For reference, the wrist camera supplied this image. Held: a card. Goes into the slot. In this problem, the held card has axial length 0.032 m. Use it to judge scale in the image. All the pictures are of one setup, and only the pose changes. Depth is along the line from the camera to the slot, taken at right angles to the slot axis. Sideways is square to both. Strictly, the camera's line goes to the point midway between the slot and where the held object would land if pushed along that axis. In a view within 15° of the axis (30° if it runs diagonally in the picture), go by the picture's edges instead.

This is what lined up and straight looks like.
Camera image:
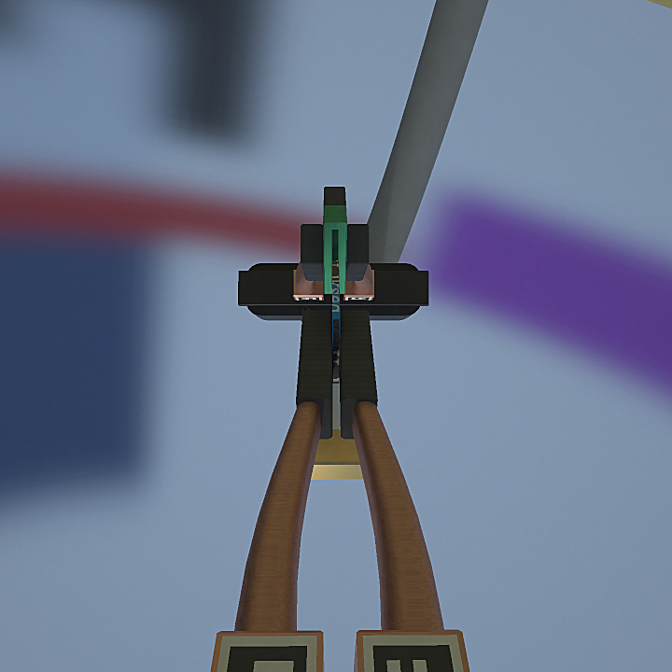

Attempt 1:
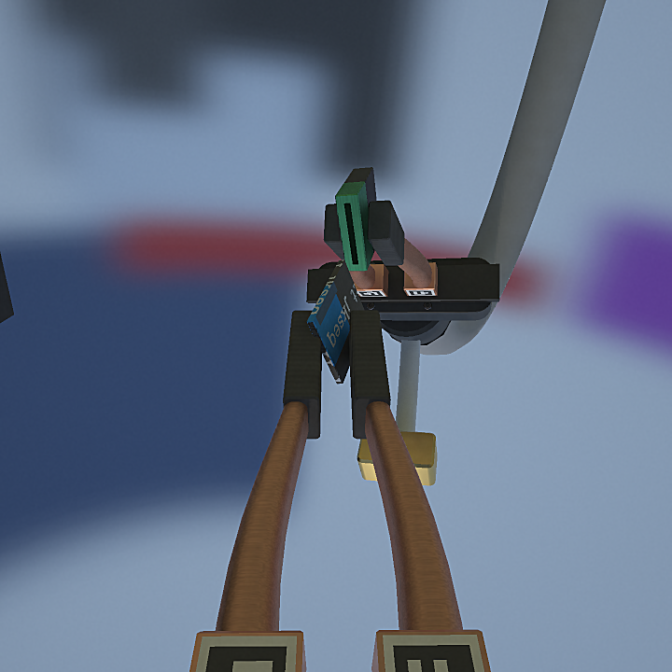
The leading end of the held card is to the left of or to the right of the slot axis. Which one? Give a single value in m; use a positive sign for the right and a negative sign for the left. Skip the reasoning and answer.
0.009

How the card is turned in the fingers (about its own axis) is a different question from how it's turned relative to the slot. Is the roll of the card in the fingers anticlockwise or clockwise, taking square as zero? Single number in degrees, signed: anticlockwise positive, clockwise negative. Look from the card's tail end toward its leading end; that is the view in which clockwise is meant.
21

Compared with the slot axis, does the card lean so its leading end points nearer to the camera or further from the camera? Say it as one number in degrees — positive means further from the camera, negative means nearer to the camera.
-7
